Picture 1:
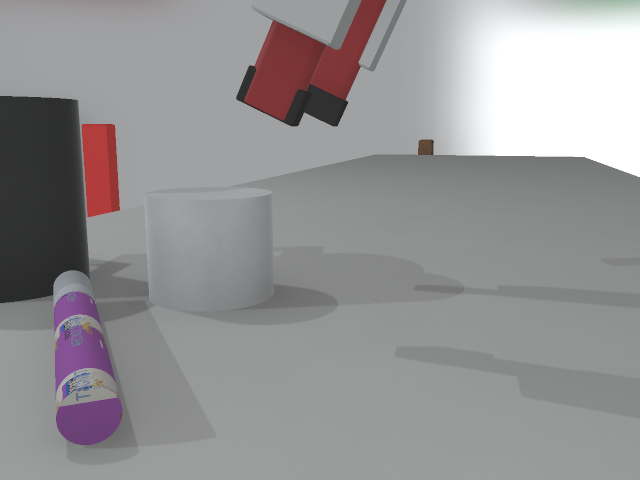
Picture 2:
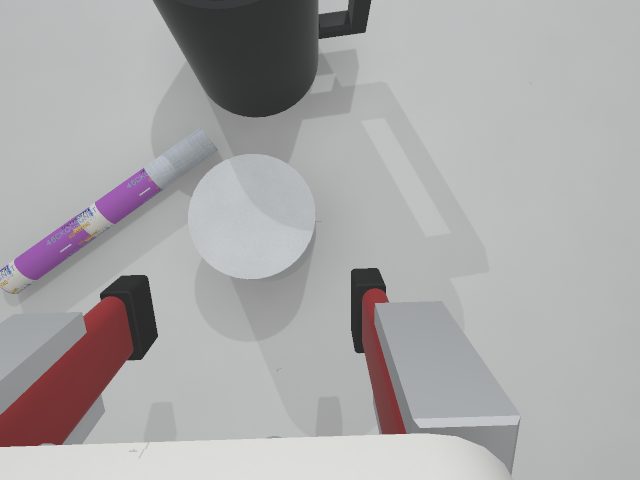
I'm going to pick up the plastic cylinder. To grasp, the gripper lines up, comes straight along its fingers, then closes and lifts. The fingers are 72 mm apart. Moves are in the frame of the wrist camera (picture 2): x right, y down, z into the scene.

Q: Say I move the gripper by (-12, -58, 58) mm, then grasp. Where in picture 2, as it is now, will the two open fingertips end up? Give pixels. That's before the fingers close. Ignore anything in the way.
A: (178, 174) and (319, 170)

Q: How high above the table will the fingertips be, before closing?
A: 36 mm

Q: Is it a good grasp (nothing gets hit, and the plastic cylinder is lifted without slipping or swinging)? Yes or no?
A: Yes

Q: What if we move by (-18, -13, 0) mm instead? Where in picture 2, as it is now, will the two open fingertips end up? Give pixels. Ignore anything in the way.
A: (105, 272) and (302, 266)

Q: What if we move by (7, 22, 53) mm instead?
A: (211, 332) and (355, 327)

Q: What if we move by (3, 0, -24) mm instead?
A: (130, 320) and (366, 313)

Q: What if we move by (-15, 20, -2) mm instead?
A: (110, 363) and (309, 356)

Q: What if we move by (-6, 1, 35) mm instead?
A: (172, 297) and (331, 292)

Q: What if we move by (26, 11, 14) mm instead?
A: (232, 328) and (412, 322)

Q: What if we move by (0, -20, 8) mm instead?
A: (162, 251) and (349, 245)
